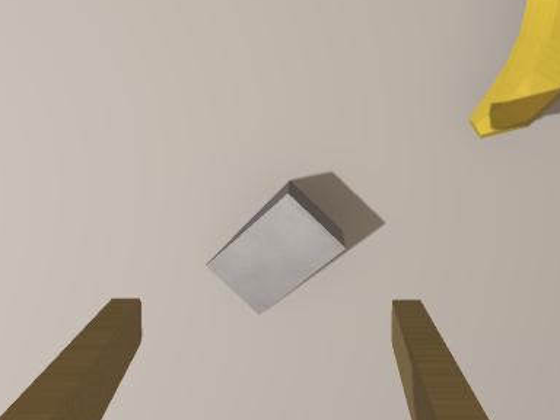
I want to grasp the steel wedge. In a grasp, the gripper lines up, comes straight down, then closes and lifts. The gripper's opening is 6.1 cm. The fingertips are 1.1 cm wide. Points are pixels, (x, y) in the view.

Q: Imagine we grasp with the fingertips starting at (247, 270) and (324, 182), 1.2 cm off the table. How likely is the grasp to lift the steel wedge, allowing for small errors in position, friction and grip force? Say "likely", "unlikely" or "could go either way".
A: unlikely
